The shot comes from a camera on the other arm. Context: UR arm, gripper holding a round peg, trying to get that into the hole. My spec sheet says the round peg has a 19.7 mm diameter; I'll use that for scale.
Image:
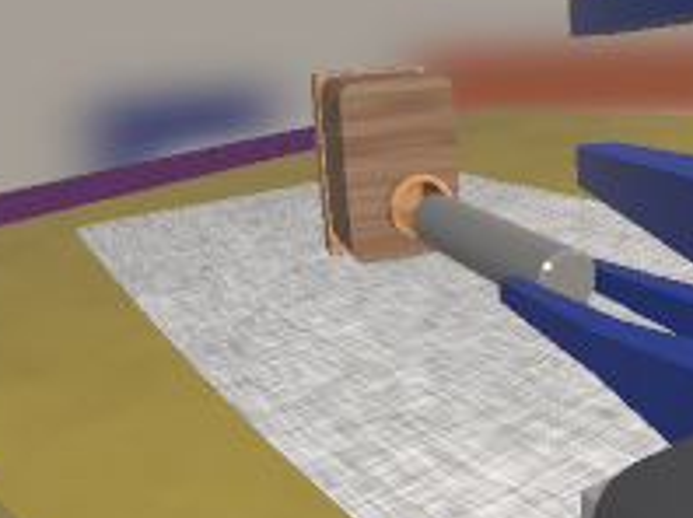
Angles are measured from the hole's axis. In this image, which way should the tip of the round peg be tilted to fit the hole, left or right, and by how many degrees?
Right, 5 degrees
